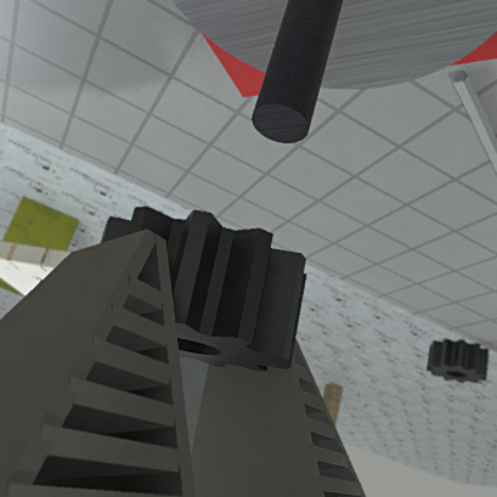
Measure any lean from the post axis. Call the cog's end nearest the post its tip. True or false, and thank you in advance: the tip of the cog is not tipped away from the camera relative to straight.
True
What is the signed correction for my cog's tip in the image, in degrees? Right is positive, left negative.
4°
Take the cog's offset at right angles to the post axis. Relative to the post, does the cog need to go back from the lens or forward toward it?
Forward toward the lens, 4 mm.
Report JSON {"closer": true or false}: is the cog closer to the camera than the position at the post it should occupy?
{"closer": false}
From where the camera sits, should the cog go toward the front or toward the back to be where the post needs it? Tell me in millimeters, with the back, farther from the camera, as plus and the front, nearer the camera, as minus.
-4 mm
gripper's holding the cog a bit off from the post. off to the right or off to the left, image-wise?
to the left
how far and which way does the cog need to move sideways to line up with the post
5 mm right
